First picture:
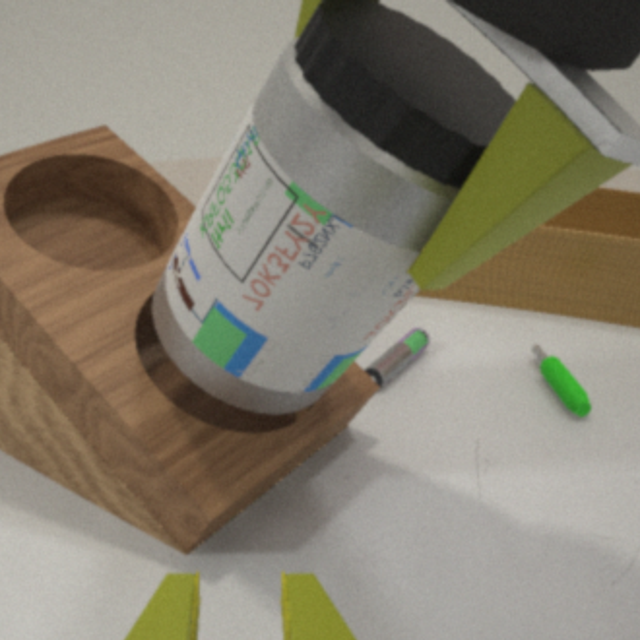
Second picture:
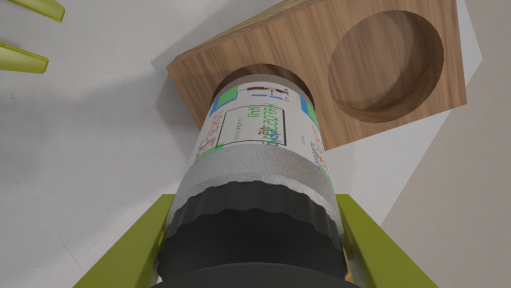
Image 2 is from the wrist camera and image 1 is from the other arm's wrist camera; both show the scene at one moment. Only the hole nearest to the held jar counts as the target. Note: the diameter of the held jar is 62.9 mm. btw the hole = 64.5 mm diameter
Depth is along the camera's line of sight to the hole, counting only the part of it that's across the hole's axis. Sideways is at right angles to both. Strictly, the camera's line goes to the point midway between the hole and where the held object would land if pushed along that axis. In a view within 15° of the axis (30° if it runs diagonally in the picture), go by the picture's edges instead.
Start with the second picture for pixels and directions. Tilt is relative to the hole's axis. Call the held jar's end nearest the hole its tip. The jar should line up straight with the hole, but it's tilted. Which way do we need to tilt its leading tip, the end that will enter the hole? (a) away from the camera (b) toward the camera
a
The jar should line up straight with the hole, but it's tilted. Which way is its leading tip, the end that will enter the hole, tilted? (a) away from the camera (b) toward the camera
b
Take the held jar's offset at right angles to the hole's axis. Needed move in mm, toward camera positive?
1.4 mm
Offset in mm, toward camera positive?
-1.4 mm
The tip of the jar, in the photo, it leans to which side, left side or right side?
right
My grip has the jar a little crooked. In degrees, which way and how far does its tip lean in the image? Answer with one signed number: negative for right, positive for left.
-2°
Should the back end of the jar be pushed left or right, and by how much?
Right, 2°
